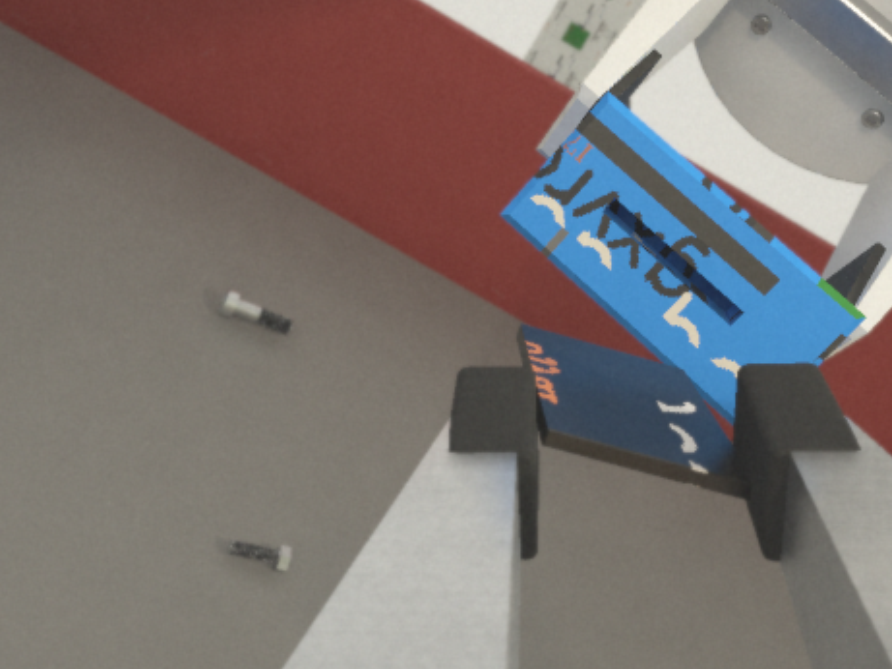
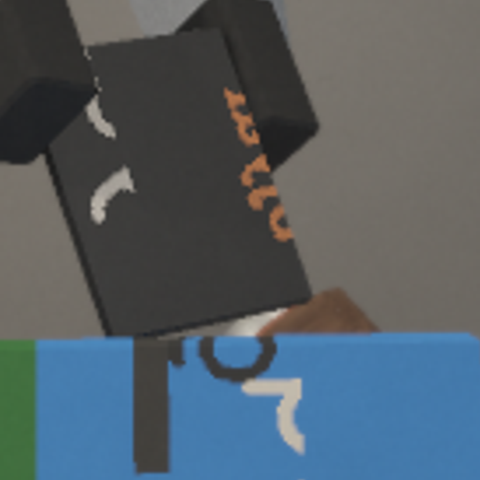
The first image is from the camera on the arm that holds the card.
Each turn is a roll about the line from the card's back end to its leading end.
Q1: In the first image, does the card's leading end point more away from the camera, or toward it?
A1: away
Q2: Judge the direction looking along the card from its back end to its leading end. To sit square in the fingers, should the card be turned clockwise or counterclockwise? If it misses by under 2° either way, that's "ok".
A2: counterclockwise
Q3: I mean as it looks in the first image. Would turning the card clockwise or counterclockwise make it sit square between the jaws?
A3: counterclockwise
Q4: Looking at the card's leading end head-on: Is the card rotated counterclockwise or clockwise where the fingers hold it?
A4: counterclockwise
